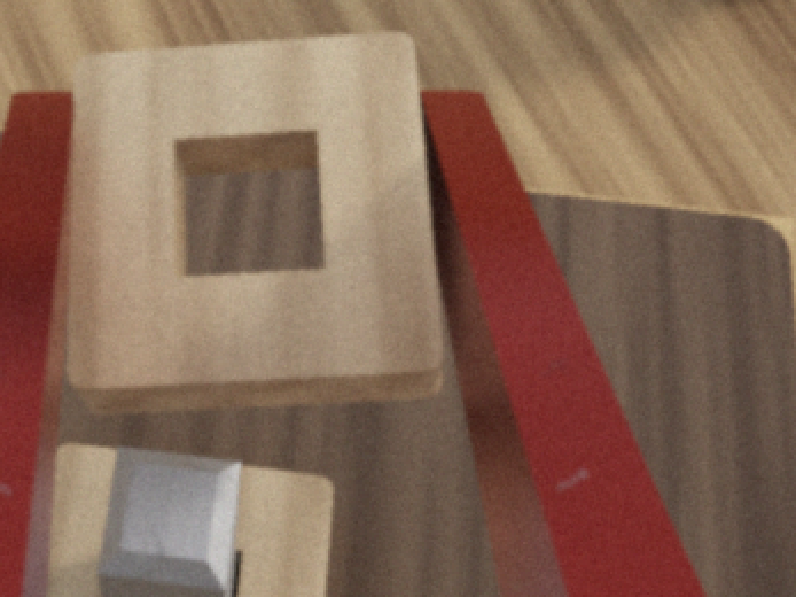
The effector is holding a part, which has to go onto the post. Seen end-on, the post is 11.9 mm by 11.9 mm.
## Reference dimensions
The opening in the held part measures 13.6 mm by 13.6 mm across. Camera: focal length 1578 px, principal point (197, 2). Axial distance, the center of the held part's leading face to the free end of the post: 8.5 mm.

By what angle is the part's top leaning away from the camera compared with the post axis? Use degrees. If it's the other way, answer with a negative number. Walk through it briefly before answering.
If it were straight, the part would be seen about 25° from end-on
It's seen about 21° from end-on
Its top leans 25 - 21 = 4° toward the camera, so its leading end points away from the camera
=> -4

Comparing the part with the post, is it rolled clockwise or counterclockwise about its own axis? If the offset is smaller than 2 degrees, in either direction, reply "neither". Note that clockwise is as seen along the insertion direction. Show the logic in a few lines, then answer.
Across its leading end, its midline runs from (88, 247) to (427, 226)
Matched to the post, that would run from (90, 224) to (428, 250)
So it's rolled about 8° counterclockwise
=> Counterclockwise

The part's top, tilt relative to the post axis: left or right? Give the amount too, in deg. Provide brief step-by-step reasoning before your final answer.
Leading end at (256, 237)
10 mm back along its center line: (246, 198)
If it were straight, that would be at (259, 190)
The difference has a component of 12.9 px left
At about 10.94 px/mm, that's 12.9 / 10.94 = 1.2 mm
Its top leans asin(1.2 / 10) = 7° that way, so its leading end points right
=> Left, 7 degrees

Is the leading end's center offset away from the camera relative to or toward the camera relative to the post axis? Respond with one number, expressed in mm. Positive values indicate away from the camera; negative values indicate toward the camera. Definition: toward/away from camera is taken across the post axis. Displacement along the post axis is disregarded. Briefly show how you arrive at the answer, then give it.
Leading end at (256, 237), post at (169, 510)
Gap along the axis ≈ 8.5 mm
Pushed straight on, it lands at (254, 273)
Its miss has a component of 238.5 px away from the camera
Scale that way ≈ 9.97 px/mm
Offset = 238.5 / 9.97 = 23.9 mm
=> 23.9
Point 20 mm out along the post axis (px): (165, 441)
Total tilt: 8 degrees
